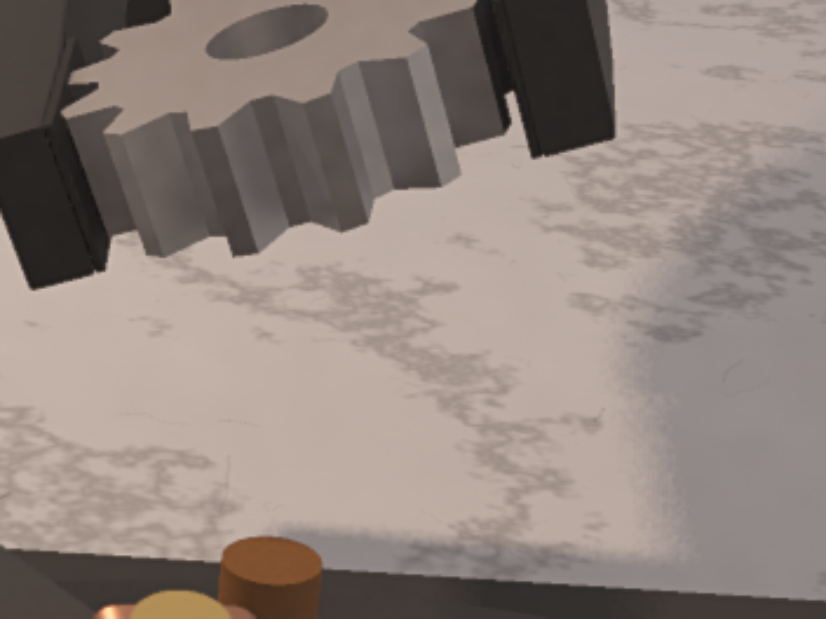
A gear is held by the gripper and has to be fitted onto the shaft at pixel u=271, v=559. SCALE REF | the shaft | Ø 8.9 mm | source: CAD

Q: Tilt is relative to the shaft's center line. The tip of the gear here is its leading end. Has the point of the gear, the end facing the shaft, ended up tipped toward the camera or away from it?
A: Away from it

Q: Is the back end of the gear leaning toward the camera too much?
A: Yes

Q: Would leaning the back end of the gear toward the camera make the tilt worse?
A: Yes

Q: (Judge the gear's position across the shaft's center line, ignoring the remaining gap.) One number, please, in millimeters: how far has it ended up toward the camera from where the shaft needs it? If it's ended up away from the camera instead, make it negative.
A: -26 mm

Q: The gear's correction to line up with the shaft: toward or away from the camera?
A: Toward

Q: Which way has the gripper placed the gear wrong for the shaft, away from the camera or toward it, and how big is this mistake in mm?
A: Away from the camera, 26 mm.

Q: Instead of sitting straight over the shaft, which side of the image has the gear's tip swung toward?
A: Right
